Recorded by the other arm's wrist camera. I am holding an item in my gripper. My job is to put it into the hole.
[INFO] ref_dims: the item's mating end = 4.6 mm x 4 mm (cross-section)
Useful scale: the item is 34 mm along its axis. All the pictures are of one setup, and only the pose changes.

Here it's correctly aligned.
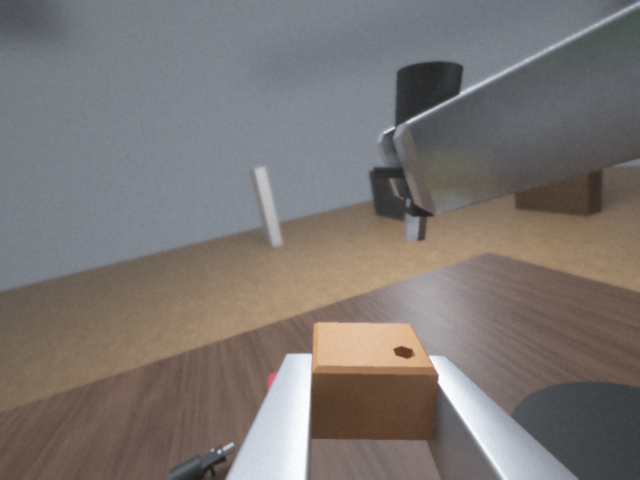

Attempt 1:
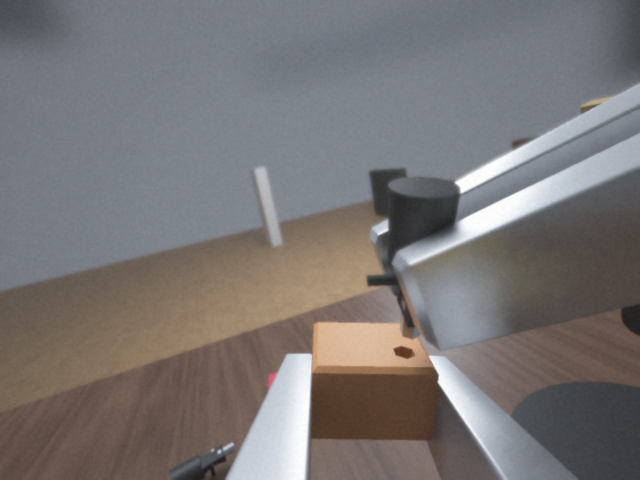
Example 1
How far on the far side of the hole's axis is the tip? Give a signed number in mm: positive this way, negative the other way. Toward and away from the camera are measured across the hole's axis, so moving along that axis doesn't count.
-4

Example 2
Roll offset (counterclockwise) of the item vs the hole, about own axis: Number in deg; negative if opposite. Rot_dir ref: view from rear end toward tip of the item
+1

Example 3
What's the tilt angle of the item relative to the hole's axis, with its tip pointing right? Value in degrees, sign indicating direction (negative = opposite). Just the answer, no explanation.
0
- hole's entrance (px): [404, 352]
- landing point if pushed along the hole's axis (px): [407, 361]
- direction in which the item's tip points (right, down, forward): [0.04, 0.91, 0.42]

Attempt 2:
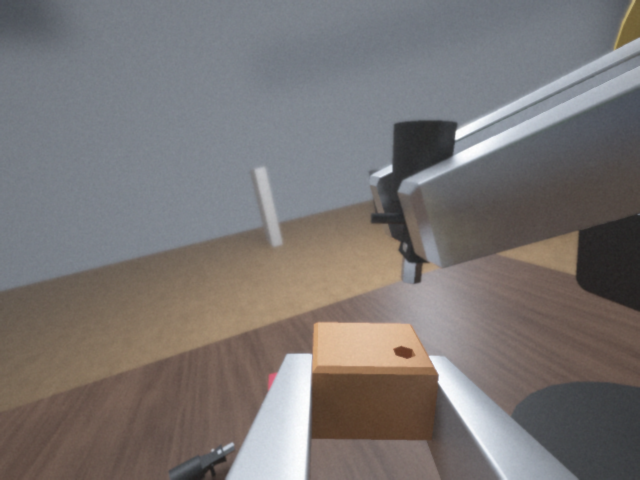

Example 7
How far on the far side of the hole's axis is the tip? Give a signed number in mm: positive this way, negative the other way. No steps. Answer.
0

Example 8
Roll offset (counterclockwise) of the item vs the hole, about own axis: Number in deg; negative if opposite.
0

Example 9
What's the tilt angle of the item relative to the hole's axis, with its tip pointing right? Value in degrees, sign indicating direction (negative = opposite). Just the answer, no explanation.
0
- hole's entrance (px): [404, 352]
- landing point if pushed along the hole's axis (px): [404, 352]
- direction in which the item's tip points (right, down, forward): [-0.02, 0.97, 0.23]

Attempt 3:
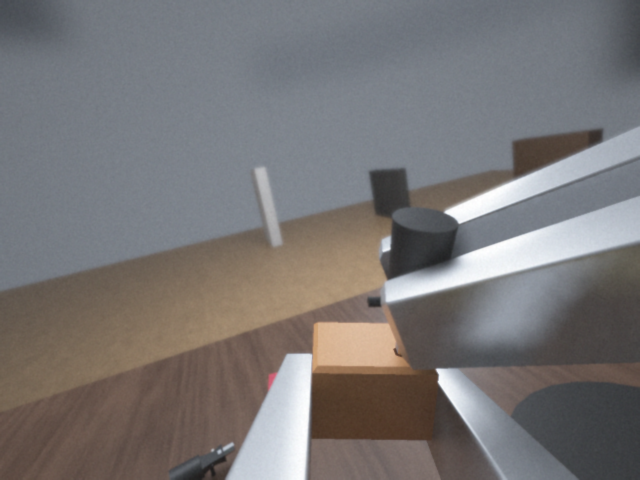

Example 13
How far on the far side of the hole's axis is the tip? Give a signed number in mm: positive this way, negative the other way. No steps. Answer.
0

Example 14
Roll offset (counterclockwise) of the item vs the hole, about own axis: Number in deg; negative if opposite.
+2

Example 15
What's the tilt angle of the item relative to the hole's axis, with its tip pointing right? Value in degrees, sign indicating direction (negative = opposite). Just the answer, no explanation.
-3
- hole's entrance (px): [404, 352]
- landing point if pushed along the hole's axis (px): [404, 352]
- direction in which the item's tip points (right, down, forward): [-0.01, 0.91, 0.42]

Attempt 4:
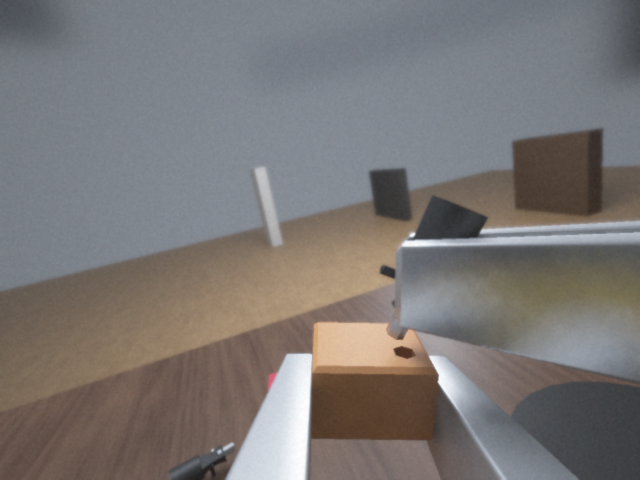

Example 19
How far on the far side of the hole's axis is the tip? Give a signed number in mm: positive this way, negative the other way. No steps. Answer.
+1

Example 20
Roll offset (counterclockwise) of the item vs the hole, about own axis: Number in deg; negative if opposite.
+1

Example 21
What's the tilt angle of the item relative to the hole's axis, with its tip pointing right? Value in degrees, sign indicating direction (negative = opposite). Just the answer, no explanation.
-20
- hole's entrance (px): [404, 352]
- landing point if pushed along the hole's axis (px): [392, 348]
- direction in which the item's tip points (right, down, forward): [-0.37, 0.90, 0.22]

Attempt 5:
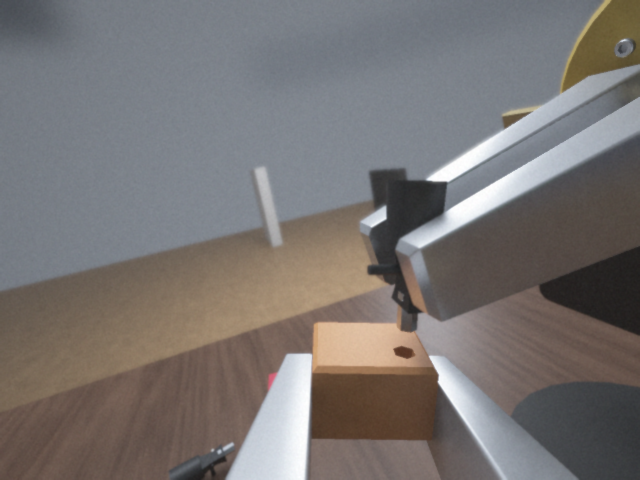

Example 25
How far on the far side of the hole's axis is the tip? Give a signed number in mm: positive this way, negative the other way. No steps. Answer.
-1

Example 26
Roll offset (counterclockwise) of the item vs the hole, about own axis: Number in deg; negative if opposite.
+9

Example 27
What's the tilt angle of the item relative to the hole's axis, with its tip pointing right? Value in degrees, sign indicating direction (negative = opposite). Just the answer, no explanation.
+1
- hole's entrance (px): [404, 352]
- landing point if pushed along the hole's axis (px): [404, 354]
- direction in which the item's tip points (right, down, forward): [-0.02, 0.99, 0.17]
